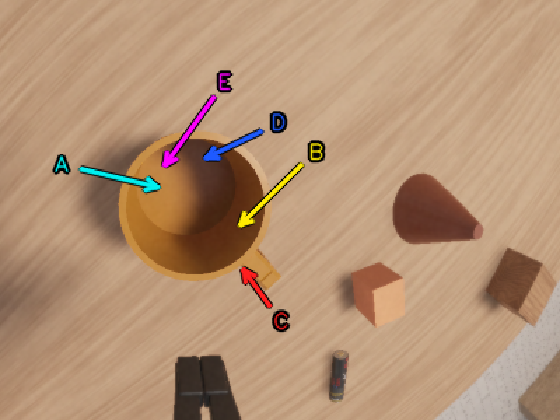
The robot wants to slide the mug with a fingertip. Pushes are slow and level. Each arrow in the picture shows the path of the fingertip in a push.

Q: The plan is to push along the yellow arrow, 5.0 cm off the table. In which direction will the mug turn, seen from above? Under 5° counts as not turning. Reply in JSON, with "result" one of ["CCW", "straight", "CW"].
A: {"result": "CW"}
